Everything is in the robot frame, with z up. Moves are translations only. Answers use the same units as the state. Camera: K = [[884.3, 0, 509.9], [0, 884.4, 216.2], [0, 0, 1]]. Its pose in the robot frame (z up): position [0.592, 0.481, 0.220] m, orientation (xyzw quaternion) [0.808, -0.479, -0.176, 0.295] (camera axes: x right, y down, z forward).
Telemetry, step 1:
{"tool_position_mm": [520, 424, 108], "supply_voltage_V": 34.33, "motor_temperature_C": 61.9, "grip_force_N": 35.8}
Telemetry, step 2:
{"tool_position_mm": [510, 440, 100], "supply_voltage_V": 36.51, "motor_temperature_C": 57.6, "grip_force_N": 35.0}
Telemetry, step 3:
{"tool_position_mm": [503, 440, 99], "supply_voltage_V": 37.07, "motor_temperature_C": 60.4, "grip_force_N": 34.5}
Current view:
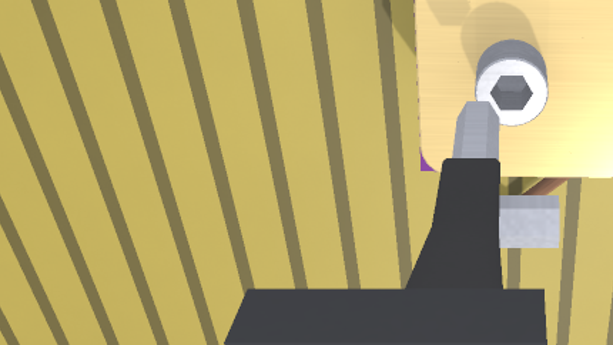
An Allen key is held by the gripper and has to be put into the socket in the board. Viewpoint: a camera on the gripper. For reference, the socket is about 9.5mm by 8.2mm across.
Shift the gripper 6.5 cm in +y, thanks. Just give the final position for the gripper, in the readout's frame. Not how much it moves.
[503, 505, 99]
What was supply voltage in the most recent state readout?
37.07 V
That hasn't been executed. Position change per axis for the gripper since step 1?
[-17, 16, -9]
